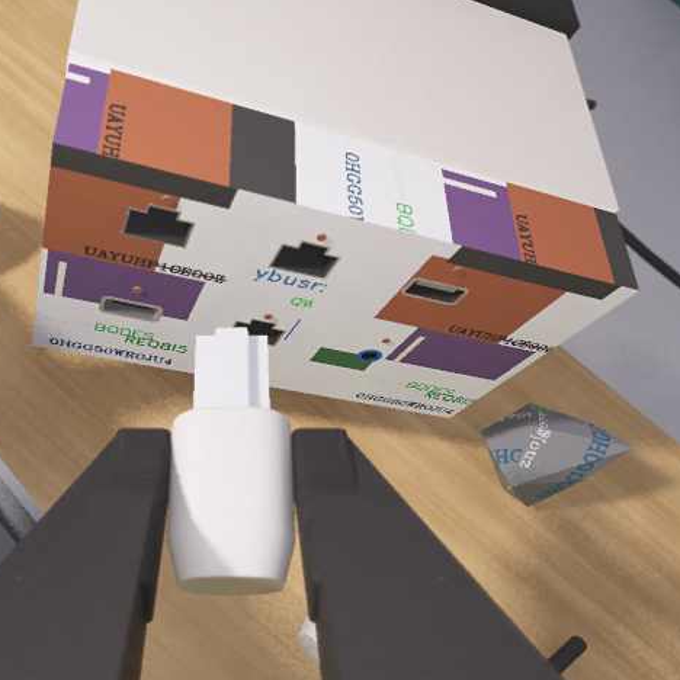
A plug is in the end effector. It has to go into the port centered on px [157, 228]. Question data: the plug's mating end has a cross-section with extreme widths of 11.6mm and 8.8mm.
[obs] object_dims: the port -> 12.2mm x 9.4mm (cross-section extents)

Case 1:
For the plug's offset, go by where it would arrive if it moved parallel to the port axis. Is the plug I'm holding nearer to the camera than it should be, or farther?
It's nearer than it should be.
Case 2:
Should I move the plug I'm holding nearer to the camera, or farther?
I should move it farther.
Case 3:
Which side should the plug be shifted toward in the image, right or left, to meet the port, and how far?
Left, 14.8 mm
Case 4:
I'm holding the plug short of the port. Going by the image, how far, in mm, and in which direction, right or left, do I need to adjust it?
14.8 mm, left
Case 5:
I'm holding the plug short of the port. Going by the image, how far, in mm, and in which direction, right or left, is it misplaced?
14.8 mm, right
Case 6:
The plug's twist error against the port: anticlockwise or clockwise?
The twist error is anticlockwise.
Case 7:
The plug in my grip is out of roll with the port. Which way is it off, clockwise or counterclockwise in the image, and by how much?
Counterclockwise, by 18°.
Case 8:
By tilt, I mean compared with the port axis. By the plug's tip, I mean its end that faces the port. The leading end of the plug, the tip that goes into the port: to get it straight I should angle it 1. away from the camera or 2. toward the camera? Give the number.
2
